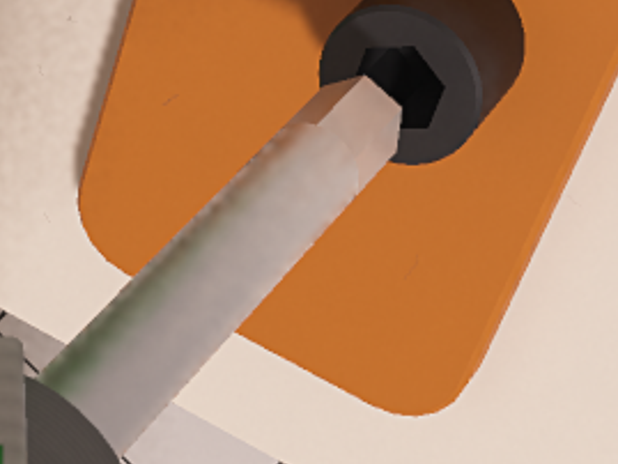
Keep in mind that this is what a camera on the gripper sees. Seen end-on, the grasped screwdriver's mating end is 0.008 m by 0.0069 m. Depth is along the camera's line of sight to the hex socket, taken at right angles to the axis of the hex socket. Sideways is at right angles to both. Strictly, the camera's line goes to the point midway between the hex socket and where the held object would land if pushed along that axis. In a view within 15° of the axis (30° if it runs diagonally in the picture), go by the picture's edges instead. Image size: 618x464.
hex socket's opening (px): (397, 88)
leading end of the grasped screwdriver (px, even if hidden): (361, 116)
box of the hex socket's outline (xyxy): [352, 46, 443, 129]
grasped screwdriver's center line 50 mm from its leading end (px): (67, 428)
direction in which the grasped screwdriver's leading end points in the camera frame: [0.51, -0.53, 0.67]
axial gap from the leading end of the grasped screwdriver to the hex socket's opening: 6 mm
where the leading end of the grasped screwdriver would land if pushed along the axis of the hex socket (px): (390, 84)
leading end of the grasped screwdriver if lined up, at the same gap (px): (368, 119)
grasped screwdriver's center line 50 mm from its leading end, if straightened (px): (72, 432)

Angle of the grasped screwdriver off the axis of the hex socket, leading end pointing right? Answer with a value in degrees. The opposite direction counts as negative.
1

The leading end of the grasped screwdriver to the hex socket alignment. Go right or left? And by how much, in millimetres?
right, 1 mm

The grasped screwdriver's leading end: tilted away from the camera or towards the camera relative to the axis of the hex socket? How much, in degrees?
0°

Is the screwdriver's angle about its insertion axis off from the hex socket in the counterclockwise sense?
Yes.
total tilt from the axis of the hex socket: 1°
